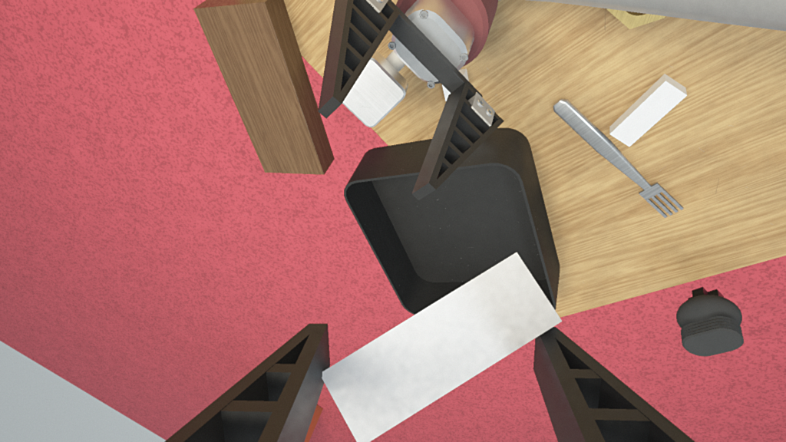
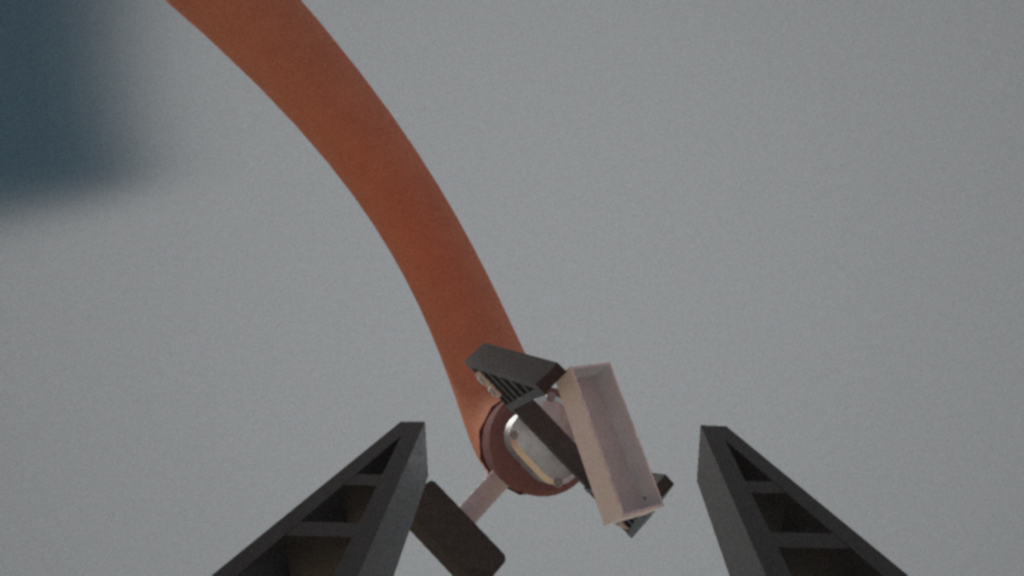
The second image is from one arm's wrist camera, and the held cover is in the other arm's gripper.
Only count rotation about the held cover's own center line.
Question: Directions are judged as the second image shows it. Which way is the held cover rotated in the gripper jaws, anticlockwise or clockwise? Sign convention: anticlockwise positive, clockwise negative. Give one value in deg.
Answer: -32
